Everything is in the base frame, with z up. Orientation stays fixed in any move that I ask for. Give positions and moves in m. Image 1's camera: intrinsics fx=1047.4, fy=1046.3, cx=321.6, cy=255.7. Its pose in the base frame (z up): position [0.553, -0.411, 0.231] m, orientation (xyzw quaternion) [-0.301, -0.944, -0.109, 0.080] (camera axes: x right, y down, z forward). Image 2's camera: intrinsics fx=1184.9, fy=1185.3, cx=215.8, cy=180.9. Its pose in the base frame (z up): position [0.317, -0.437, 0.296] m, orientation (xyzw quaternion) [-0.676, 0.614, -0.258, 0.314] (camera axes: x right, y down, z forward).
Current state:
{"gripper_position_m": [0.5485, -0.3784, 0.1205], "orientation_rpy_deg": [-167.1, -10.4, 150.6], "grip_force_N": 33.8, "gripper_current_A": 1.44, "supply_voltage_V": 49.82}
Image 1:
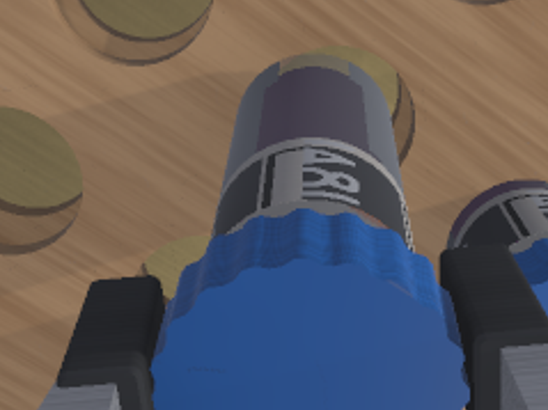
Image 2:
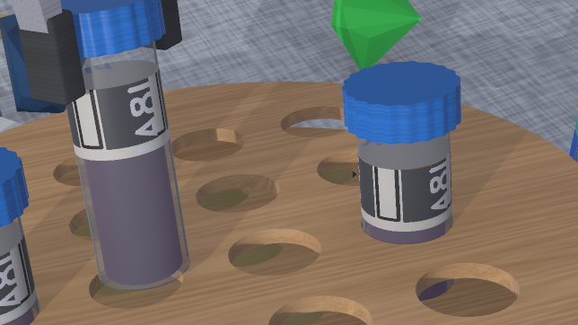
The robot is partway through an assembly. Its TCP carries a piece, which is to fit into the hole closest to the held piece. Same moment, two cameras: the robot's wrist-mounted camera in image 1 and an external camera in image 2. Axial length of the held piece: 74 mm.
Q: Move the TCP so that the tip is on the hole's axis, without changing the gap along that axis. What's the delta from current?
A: [-0.0030, 0.0021, 0.0006]
